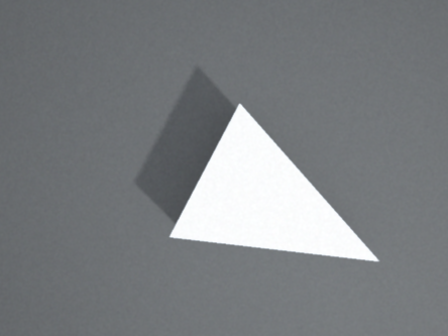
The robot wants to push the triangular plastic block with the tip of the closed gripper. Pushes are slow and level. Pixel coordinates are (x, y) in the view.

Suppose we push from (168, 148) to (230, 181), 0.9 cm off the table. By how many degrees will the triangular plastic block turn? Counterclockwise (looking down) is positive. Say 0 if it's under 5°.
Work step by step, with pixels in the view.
In the view, it goes mostly right.
The center of mass is at (260, 197).
The push's line passes through the center of mass.
Pushing right, through the center of mass, slides it with almost no turn.
Answer: 0
